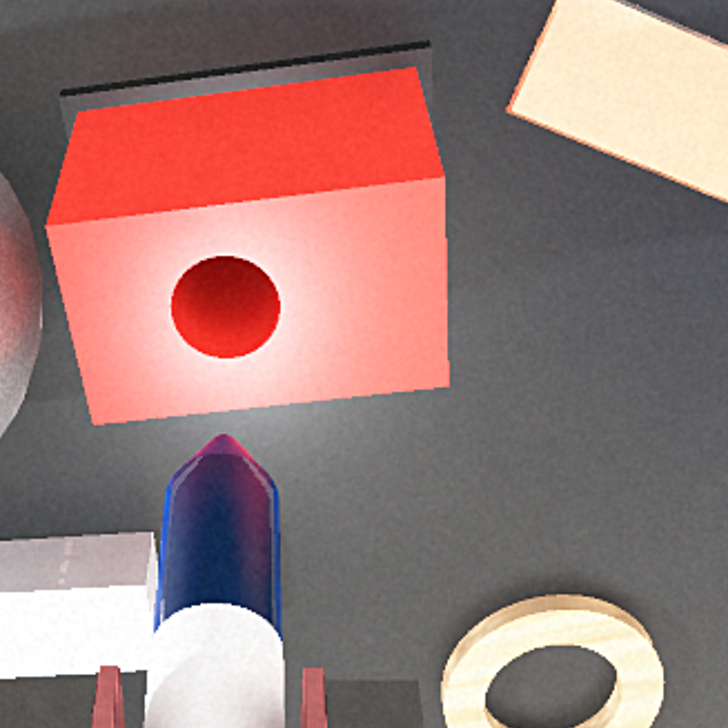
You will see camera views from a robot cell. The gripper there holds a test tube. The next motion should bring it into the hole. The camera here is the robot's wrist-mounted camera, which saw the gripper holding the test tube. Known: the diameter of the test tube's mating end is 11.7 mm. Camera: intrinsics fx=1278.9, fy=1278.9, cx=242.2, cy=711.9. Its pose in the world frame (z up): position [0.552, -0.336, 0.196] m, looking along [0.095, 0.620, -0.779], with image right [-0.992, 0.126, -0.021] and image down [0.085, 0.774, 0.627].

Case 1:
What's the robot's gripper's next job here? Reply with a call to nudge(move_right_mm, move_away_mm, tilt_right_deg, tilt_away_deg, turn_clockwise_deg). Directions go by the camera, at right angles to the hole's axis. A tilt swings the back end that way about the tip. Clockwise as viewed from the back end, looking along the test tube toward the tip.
nudge(-0.4, 0.0, 0, 0, 0)
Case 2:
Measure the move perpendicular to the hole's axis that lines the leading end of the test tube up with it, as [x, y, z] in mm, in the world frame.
[0.4, -0.1, 0.0]
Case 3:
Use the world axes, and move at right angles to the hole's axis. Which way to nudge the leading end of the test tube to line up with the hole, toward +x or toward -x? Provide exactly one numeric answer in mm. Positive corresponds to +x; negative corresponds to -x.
0.4
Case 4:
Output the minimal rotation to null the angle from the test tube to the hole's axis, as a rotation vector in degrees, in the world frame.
[0, 0, 0]
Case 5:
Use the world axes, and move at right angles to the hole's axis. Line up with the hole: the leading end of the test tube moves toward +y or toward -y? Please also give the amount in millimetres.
-y, 0.1 mm
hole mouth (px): (225, 308)
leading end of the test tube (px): (223, 445)
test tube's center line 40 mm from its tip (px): (215, 703)
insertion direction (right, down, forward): [0.01, -0.70, 0.72]
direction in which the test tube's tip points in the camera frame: [0.01, -0.70, 0.72]
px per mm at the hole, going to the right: 8.0
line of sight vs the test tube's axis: 33 deg
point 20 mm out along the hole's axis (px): (222, 391)
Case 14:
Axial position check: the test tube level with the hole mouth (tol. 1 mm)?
no
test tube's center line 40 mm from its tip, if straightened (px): (214, 703)
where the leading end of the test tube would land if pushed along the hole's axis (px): (228, 308)
